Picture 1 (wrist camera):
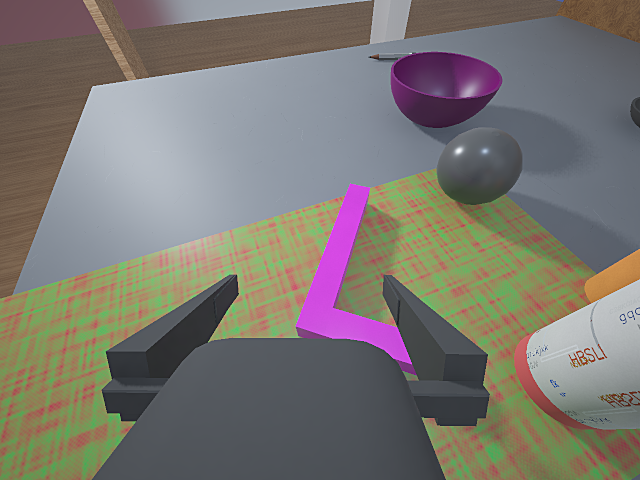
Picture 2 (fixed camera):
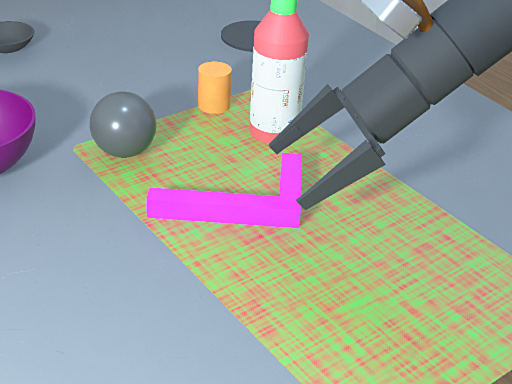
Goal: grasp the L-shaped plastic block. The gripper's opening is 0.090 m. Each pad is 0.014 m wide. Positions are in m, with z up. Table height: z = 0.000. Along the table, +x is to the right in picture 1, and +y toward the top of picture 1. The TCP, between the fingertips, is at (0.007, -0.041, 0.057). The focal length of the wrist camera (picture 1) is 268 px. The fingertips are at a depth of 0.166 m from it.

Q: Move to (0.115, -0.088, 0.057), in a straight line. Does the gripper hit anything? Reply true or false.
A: true

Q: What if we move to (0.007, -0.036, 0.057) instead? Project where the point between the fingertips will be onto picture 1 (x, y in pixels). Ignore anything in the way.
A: (310, 277)

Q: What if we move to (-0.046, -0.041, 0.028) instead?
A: (237, 303)

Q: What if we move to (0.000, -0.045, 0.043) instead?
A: (299, 299)

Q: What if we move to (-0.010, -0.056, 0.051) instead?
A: (281, 311)

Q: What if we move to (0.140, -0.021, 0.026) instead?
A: (488, 277)

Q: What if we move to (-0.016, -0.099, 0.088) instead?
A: (244, 380)

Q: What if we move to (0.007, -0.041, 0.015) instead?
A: (312, 310)

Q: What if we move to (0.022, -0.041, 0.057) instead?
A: (333, 284)
